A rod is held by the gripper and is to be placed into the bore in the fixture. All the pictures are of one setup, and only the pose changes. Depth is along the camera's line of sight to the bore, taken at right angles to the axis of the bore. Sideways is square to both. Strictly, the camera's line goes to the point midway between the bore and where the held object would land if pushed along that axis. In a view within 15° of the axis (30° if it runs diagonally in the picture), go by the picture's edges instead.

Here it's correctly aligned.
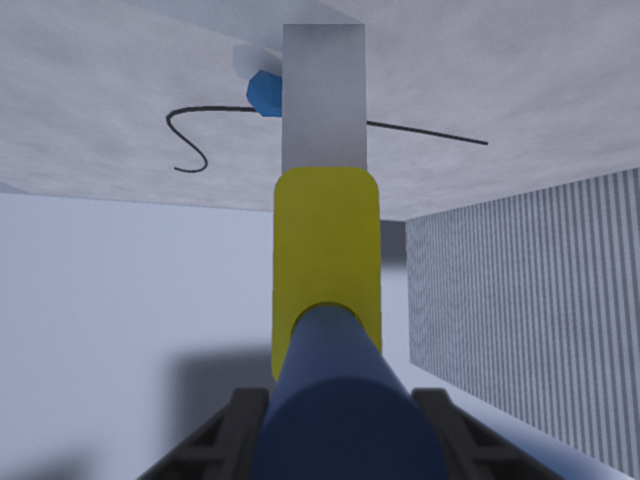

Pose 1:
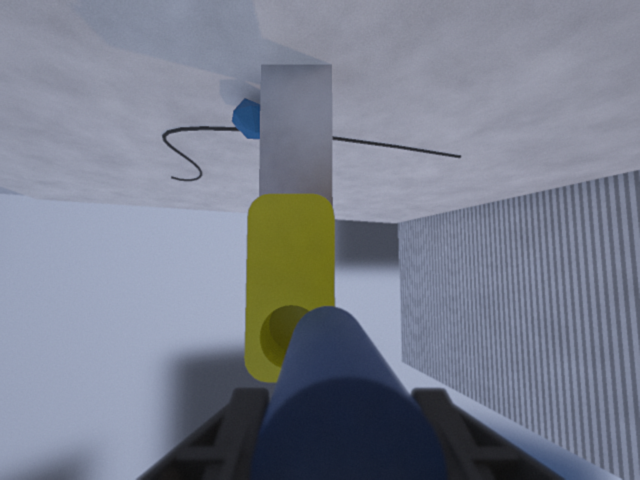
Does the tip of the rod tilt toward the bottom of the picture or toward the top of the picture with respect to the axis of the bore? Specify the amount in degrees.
0°
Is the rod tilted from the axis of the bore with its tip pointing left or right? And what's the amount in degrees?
0°
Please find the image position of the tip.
(328, 343)
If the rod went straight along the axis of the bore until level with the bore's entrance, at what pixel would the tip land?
(326, 326)
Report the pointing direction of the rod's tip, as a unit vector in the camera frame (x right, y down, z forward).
[0.00, 0.08, 1.00]

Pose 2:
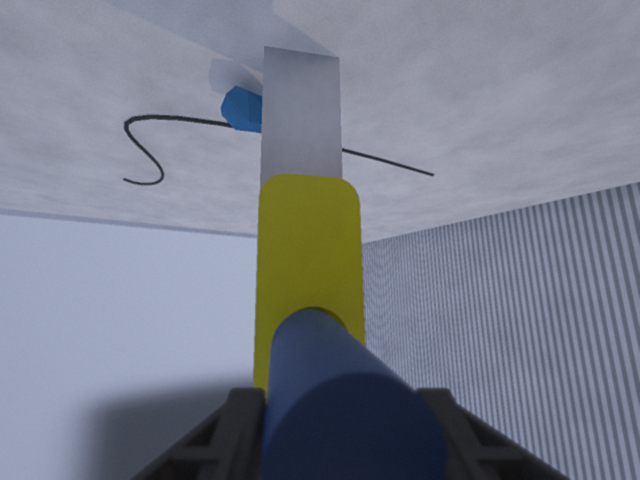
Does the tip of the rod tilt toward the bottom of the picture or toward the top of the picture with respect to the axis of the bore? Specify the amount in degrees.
4° up
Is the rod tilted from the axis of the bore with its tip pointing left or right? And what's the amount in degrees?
2° right
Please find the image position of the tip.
(308, 347)
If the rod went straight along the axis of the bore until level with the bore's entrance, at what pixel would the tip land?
(307, 346)
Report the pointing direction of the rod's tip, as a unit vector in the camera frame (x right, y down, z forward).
[-0.15, 0.10, 0.98]

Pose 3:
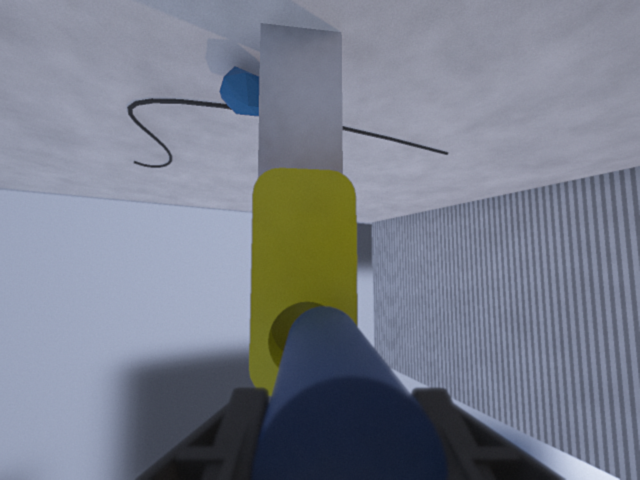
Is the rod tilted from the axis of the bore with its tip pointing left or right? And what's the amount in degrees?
5° right
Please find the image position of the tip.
(324, 343)
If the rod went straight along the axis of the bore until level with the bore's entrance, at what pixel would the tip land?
(321, 339)
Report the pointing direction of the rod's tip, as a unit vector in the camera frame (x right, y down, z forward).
[-0.03, 0.08, 1.00]

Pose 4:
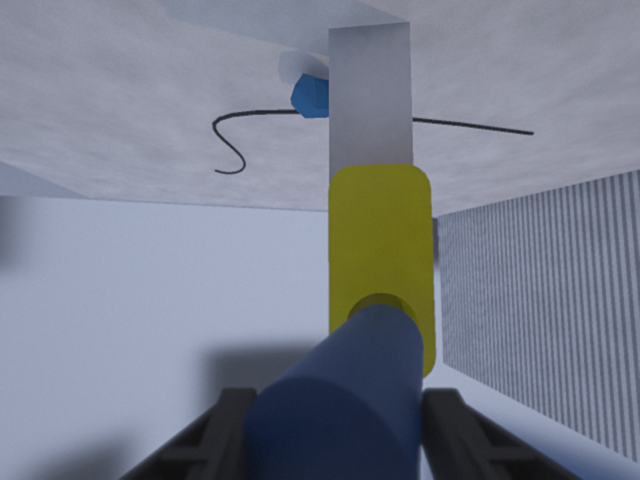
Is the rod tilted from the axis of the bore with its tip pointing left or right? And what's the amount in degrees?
16° right
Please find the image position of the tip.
(382, 342)
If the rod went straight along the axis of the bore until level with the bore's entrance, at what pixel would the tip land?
(377, 333)
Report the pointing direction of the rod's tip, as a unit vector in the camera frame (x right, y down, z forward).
[0.39, 0.04, 0.92]

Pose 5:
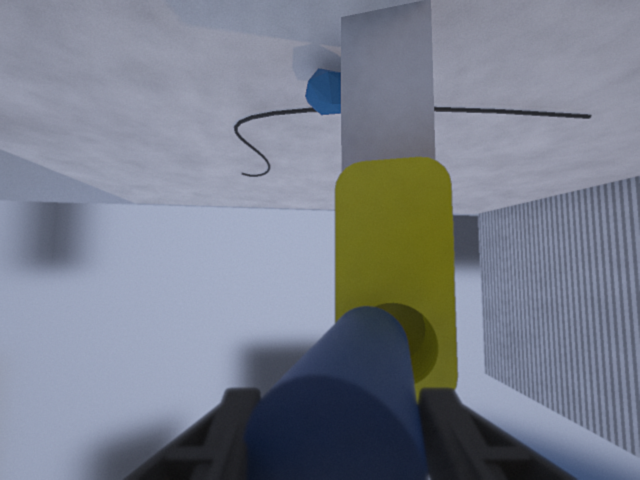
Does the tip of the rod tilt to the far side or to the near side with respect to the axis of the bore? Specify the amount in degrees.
0°
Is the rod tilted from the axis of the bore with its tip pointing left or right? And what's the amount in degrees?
4° right
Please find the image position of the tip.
(368, 344)
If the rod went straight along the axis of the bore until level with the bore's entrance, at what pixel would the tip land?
(368, 343)
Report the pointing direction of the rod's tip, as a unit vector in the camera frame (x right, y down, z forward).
[0.29, 0.07, 0.96]

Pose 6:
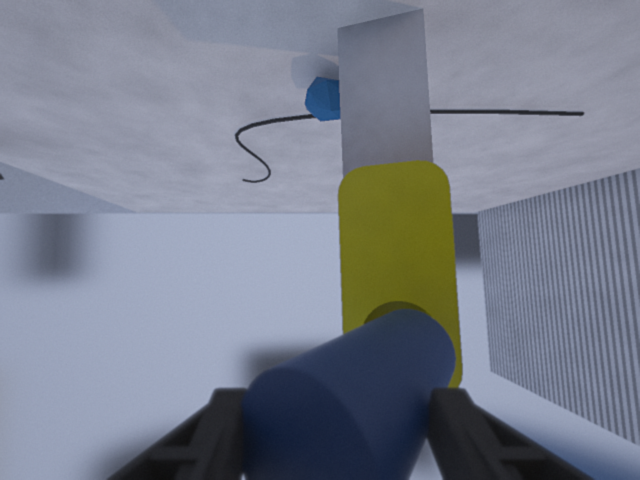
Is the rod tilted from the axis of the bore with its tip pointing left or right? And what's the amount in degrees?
21° right
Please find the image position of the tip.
(410, 349)
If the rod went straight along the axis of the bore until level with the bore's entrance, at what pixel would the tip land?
(407, 342)
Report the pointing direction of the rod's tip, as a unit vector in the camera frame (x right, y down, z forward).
[0.57, 0.06, 0.82]

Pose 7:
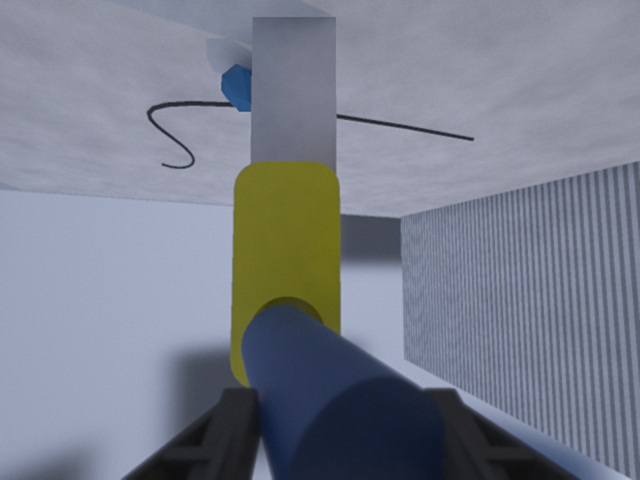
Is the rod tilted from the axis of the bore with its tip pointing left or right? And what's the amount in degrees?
19° left
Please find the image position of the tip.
(280, 342)
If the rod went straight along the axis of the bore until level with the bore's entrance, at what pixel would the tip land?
(282, 337)
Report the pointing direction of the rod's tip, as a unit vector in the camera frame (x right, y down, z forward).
[-0.35, 0.05, 0.93]
